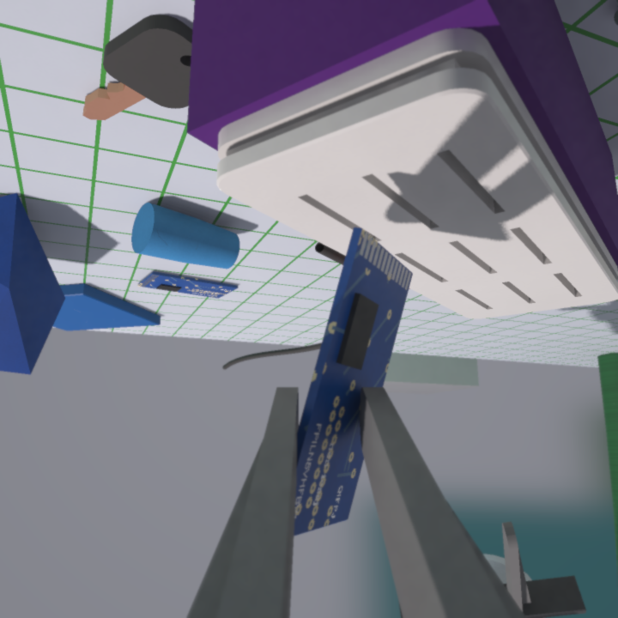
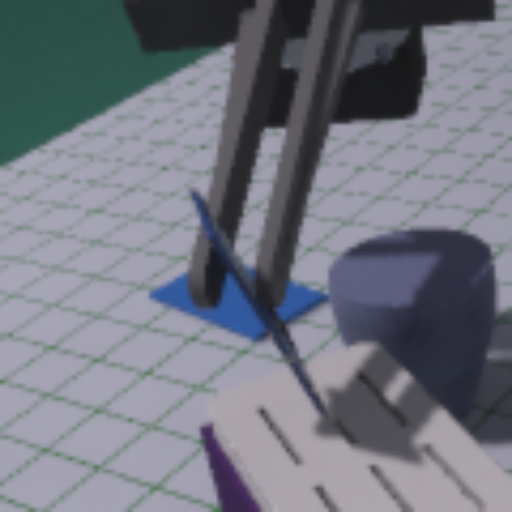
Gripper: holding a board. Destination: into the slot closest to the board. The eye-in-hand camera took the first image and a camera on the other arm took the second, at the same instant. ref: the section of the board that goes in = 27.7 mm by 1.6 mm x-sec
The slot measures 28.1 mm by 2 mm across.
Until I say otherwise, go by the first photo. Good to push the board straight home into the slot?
No. Swing the board's tail end 17 deg to the right and 6 deg toward the viewer, pivoting on its tip. Twist it 9 deg anticlockwise, as seen from its tail end. Move the board 3.5 mm to the right. Then guide it straight in.
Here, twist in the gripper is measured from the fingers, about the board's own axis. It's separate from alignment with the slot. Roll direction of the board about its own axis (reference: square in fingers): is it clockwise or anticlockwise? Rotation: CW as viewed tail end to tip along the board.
anticlockwise
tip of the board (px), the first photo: [386, 252]
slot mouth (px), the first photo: [404, 204]
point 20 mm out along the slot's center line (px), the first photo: [409, 308]
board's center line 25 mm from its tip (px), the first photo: [351, 385]
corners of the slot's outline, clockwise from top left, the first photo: [361, 177], [372, 173], [439, 226], [430, 229]
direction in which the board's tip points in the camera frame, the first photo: [0.27, -0.96, 0.09]
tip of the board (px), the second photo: [310, 384]
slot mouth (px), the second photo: [331, 416]
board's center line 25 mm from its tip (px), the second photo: [259, 304]
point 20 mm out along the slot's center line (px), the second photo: [317, 344]
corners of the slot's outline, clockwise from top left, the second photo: [306, 391], [313, 388], [358, 442], [350, 445]
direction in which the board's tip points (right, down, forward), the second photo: [0.44, 0.67, 0.59]
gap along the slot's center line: 9.3 mm
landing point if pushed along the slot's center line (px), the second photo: [316, 417]
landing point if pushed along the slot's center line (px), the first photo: [385, 205]
